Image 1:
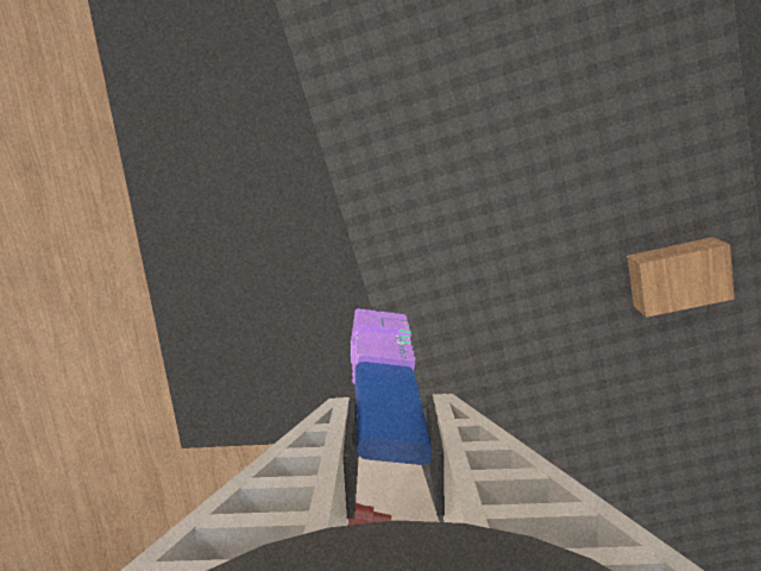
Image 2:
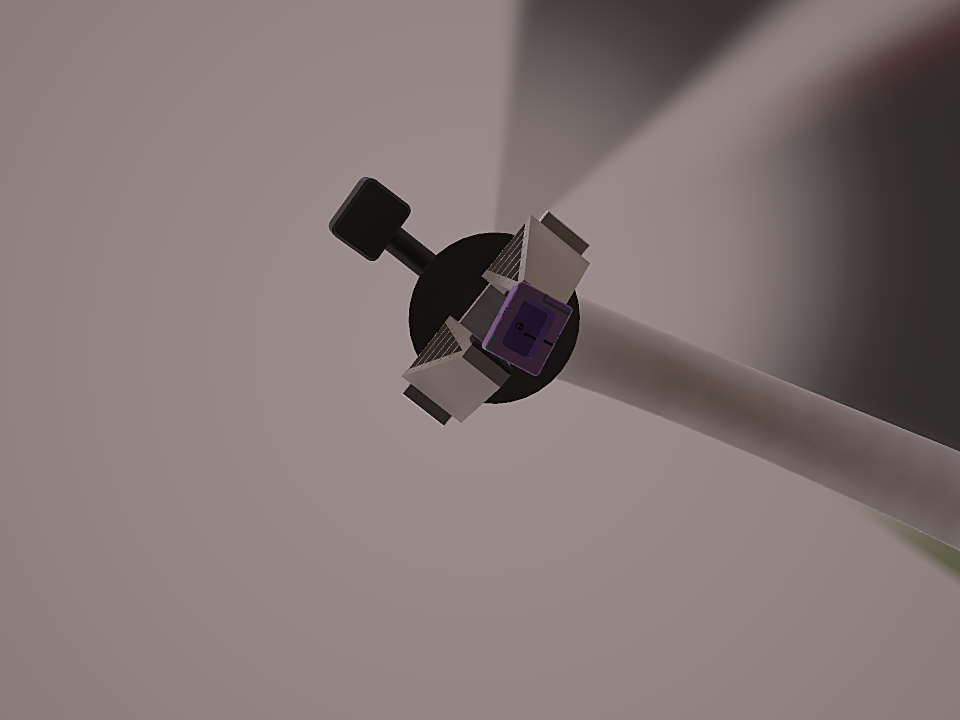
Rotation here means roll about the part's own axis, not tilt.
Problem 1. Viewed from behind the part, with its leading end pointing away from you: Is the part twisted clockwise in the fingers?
Yes
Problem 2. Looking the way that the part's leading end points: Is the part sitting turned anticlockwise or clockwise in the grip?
Clockwise
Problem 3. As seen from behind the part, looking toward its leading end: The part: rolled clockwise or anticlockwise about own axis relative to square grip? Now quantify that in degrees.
Clockwise, 10.7°
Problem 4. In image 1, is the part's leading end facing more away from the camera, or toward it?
Away
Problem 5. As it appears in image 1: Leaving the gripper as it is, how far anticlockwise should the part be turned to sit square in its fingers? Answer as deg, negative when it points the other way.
+10.7
